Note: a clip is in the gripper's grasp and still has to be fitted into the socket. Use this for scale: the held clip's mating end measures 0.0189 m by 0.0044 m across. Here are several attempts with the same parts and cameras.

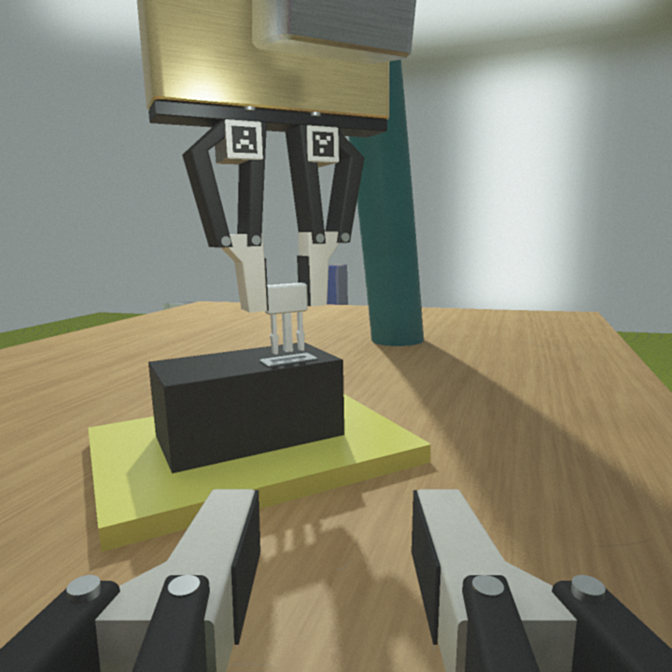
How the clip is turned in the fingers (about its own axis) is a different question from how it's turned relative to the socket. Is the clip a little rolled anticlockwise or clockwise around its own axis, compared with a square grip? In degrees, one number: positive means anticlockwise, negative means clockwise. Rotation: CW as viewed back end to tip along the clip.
0
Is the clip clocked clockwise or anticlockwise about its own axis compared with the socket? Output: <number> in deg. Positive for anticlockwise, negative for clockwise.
0
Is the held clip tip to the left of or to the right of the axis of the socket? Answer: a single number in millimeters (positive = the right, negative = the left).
0.0
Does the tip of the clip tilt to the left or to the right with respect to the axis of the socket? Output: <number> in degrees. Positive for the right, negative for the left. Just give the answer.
0
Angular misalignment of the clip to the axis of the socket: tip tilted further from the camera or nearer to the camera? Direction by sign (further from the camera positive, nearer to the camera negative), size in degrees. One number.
0
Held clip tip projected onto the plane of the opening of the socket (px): (288, 358)

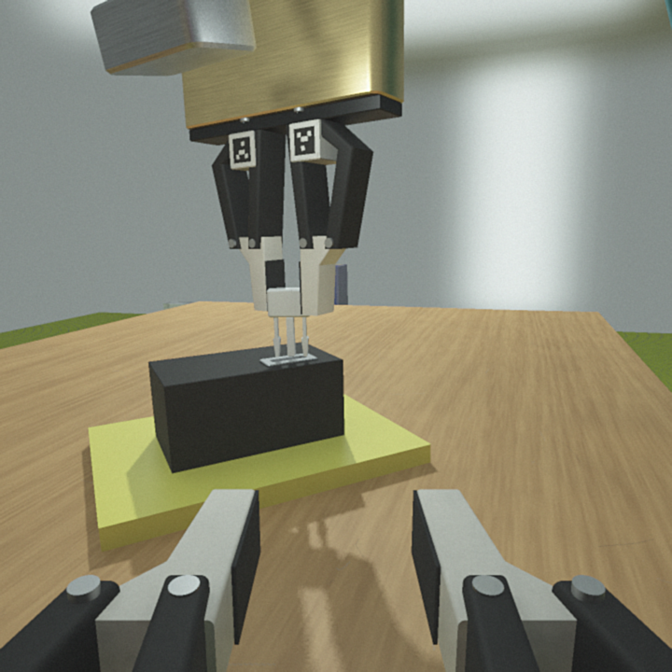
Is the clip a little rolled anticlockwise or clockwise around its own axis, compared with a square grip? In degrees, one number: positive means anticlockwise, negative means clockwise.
+31
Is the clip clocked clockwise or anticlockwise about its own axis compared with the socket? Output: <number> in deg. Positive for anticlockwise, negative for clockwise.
-30
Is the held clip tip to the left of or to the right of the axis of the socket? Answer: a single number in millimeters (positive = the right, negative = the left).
+1.8
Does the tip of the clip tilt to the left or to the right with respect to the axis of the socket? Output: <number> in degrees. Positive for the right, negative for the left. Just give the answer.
0
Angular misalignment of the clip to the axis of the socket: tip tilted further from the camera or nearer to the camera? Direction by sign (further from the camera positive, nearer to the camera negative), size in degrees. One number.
0
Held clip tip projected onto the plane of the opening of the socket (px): (291, 359)
